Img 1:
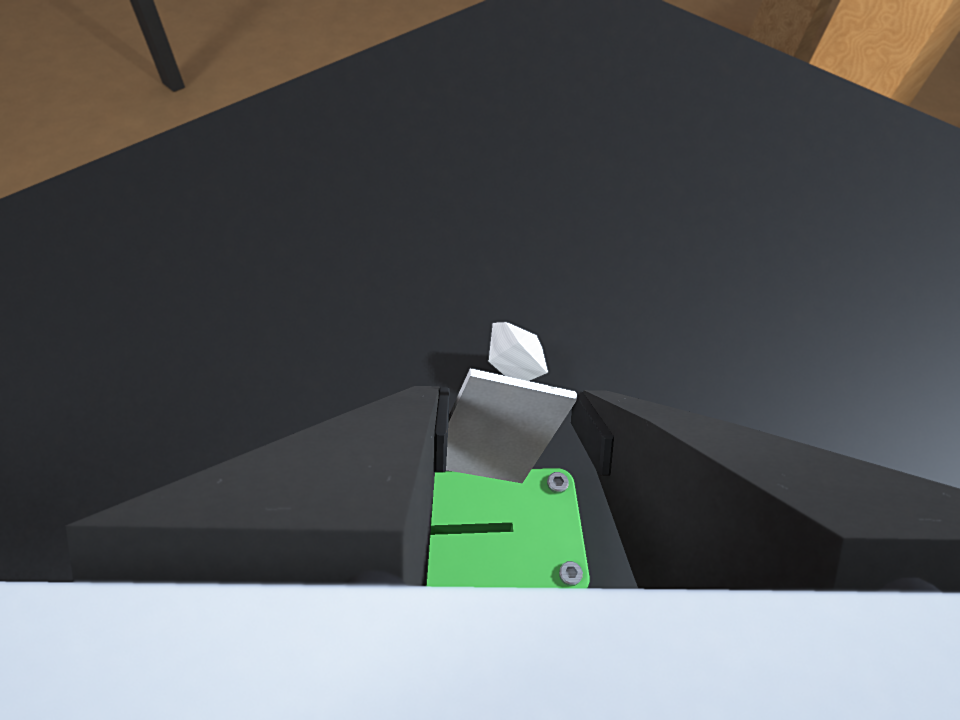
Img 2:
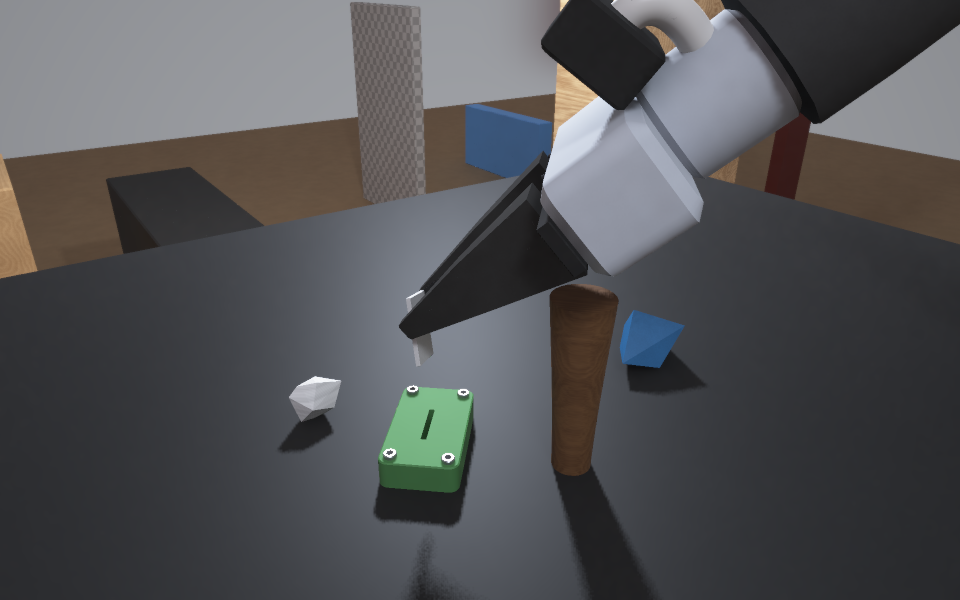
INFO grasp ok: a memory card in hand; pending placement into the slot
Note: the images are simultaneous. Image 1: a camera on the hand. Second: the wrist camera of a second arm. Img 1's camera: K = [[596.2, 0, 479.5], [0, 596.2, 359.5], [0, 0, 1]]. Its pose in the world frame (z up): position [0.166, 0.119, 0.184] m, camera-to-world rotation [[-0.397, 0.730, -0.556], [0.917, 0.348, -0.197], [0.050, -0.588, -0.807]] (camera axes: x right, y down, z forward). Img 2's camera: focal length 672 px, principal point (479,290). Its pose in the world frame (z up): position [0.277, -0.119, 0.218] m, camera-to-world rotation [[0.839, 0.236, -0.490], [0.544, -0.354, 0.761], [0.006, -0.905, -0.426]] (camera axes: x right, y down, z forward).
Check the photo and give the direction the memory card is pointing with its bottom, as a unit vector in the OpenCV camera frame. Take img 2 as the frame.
[0.14, 0.98, 0.12]

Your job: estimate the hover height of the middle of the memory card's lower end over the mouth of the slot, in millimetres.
37.3 mm

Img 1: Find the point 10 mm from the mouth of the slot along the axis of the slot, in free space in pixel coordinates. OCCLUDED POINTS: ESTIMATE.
(472,515)

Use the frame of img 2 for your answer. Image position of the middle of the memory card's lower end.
(425,360)

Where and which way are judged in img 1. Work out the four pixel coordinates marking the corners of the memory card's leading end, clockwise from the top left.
(428,460), (521,476), (522,483), (427,467)

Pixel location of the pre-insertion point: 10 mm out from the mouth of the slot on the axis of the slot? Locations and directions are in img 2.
(427,407)

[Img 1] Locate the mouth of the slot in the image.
(471,528)

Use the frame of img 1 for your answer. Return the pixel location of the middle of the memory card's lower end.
(475,472)

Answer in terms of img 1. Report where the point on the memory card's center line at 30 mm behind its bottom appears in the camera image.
(521,389)

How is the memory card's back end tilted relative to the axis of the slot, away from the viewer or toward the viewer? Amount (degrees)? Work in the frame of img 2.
away, 19°

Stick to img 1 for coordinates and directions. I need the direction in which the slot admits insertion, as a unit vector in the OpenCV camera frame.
[-0.05, 0.59, 0.81]

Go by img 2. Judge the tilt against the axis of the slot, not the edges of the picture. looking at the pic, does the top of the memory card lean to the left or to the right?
left

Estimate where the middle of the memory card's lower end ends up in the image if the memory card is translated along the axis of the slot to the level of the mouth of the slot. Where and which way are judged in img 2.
(427,424)

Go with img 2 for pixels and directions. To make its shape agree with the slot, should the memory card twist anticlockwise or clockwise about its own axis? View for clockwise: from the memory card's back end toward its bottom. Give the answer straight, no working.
anticlockwise

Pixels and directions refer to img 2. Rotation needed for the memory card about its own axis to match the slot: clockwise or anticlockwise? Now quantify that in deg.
anticlockwise, 3°

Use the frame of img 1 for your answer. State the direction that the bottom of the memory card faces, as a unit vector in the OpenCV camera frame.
[-0.33, 0.70, 0.64]

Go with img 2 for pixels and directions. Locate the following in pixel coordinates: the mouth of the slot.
(427,424)

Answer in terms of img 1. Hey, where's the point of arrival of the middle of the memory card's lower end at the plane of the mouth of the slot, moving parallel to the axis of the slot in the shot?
(470,527)
